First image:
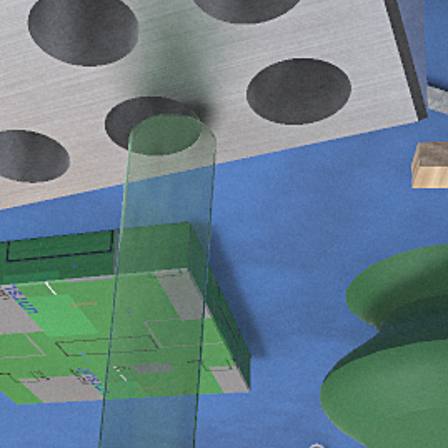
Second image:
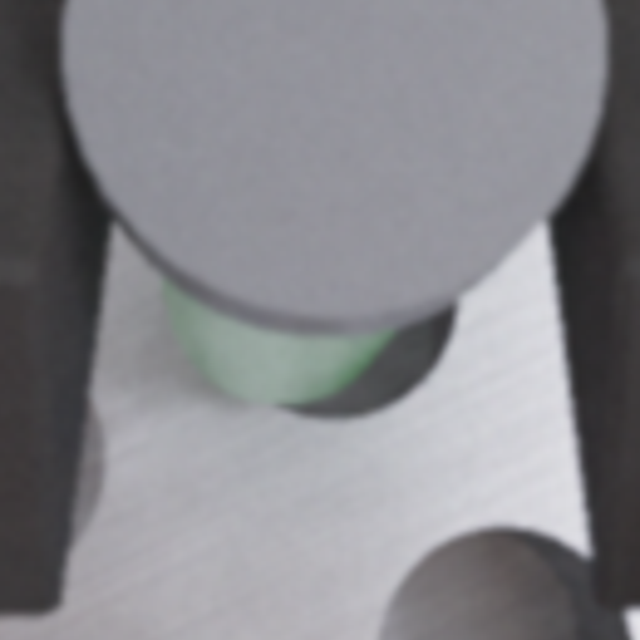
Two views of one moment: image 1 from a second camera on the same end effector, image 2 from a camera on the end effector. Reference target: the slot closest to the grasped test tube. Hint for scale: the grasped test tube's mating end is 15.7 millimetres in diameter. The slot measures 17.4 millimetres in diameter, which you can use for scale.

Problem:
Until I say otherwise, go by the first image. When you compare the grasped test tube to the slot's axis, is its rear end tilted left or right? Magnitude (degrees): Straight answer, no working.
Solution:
2° left
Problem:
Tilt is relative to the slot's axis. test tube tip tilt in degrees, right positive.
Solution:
2
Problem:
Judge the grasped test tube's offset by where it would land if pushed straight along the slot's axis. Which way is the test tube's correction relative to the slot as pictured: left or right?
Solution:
Left
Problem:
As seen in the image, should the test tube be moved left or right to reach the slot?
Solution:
Left
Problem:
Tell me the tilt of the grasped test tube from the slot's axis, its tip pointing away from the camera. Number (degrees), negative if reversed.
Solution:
0
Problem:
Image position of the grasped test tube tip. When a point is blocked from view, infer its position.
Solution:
[173, 138]
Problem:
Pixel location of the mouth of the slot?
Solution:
[152, 127]
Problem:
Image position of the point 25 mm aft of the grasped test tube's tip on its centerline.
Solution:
[162, 263]
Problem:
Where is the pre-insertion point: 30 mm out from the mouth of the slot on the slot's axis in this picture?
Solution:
[145, 278]
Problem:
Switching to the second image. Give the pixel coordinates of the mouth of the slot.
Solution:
[335, 291]
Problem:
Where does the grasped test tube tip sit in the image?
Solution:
[281, 287]
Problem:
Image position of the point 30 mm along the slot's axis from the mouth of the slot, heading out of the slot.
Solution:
[341, 237]
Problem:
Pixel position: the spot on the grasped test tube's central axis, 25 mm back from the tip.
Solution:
[291, 242]
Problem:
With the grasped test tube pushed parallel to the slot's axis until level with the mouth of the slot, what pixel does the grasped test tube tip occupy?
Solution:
[281, 290]
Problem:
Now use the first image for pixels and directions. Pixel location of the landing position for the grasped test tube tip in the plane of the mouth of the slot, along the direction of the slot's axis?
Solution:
[173, 128]
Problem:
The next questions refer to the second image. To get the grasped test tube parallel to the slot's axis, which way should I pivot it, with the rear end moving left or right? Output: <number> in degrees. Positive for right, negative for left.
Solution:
-2
